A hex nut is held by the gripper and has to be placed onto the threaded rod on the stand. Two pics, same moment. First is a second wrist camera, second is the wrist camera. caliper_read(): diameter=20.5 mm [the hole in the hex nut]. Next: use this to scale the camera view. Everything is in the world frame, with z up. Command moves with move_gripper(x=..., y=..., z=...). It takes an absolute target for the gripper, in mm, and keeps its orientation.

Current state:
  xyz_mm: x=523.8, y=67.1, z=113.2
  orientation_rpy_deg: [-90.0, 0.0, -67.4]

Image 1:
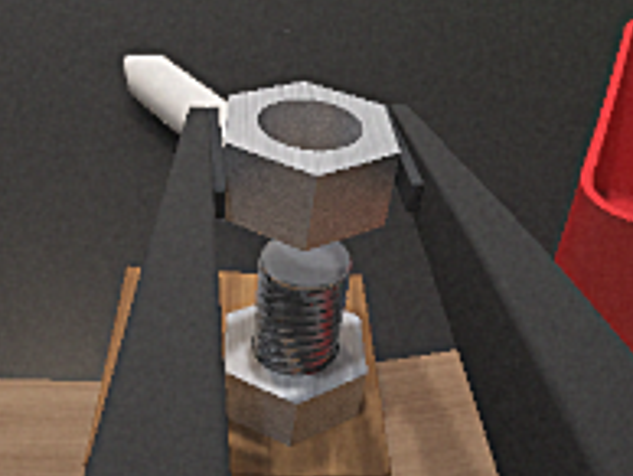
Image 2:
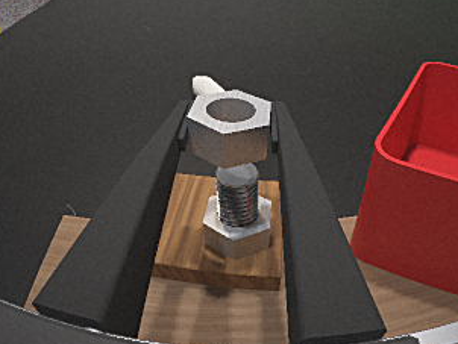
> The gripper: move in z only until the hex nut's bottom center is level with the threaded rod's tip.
move_gripper(x=523.8, y=67.1, z=97.5)
